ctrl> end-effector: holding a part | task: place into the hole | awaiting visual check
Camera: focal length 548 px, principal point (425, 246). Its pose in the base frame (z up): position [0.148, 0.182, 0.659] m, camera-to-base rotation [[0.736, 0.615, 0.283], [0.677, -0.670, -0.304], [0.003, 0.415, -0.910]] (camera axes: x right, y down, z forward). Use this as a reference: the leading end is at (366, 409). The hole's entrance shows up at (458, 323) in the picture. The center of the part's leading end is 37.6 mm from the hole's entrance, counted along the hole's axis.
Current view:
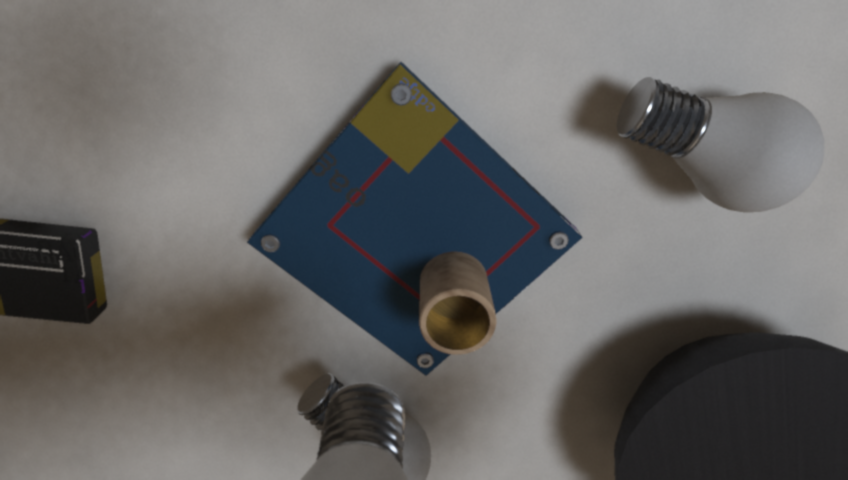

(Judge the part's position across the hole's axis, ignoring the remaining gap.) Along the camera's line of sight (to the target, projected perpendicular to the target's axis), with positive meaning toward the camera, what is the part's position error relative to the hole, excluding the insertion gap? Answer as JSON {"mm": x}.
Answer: {"mm": 2.0}
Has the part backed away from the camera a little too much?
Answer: No
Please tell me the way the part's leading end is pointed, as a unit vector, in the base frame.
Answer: [-0.05, 0.04, -1.00]
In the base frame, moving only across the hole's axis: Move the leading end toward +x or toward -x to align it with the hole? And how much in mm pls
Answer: 17.7 mm +x
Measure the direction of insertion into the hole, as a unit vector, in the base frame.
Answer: [0.00, 0.00, -1.00]
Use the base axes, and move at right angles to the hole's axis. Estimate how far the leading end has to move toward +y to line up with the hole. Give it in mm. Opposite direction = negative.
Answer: 13.1
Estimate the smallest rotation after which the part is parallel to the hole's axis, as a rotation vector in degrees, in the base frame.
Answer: [-2, -3, 0]
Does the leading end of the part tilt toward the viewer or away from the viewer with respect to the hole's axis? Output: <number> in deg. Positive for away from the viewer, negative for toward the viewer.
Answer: -4
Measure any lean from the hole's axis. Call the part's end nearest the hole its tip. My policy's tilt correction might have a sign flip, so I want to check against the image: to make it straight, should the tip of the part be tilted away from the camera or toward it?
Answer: The tip should be tilted away from the camera.
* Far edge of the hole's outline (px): (456, 350)
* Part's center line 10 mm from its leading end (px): (361, 446)
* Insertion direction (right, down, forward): [0.00, -0.42, 0.91]
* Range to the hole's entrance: 15.5 cm
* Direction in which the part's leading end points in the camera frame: [-0.01, -0.47, 0.88]
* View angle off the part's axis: 45 degrees
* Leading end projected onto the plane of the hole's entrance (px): (379, 316)
